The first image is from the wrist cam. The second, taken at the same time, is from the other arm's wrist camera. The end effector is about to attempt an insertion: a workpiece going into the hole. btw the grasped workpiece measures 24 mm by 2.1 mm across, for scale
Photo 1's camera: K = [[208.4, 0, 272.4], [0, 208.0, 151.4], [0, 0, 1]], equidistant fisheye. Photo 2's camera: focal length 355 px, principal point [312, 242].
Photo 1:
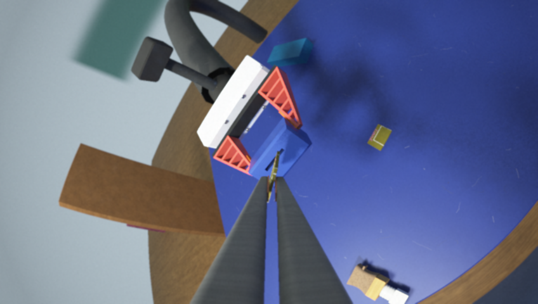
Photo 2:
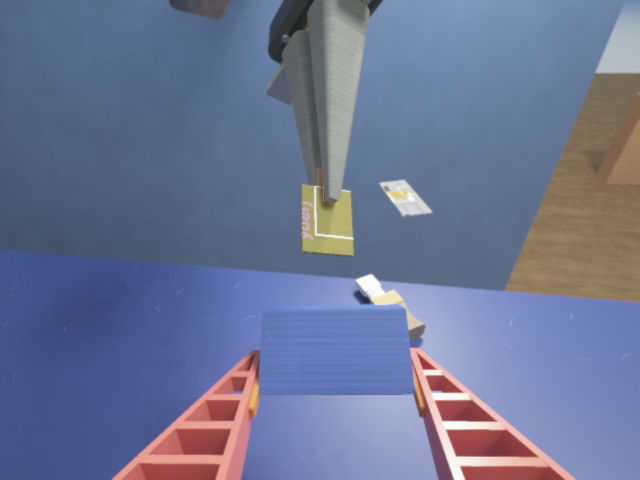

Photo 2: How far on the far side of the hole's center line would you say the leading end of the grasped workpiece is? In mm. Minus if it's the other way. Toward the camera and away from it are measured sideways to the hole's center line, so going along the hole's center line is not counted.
-4

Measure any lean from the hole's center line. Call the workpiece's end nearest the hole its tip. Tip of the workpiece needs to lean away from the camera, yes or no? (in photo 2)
No

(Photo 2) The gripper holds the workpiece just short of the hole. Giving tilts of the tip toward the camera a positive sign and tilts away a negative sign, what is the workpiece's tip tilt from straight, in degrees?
-5°

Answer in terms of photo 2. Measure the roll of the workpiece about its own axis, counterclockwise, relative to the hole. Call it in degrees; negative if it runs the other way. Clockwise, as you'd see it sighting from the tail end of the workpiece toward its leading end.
23

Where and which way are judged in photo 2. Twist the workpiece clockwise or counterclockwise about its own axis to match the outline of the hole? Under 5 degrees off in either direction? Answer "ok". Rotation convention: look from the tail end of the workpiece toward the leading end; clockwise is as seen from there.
Clockwise

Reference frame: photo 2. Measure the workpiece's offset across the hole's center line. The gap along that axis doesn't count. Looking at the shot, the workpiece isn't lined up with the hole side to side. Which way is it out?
Left

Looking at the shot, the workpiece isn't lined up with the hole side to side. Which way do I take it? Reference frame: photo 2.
Right

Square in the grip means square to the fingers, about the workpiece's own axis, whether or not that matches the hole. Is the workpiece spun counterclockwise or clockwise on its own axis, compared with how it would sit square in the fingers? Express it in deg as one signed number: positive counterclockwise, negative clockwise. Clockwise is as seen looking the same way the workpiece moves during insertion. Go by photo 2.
-13
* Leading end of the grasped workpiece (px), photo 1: [274, 165]
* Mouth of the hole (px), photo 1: [274, 160]
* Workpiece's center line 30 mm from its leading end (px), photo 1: [271, 184]
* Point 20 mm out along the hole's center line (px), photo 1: [274, 170]
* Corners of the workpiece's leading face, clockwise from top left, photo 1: [277, 150], [280, 151], [272, 180], [269, 179]
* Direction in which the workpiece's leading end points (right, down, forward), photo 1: [0.07, -0.31, 0.95]
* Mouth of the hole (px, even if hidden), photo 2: [340, 310]
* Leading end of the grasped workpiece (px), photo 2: [327, 254]
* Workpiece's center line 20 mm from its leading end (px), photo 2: [326, 212]
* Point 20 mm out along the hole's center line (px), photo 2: [338, 265]
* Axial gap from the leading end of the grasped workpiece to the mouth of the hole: 24 mm
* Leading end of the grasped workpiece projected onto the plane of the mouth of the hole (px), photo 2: [328, 308]
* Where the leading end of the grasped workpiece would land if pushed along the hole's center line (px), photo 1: [274, 153]
